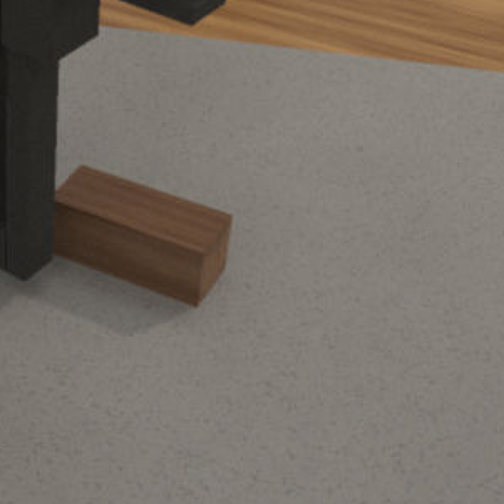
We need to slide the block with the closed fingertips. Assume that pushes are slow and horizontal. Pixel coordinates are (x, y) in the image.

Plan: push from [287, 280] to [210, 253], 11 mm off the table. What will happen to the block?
It slides along with almost no turn.
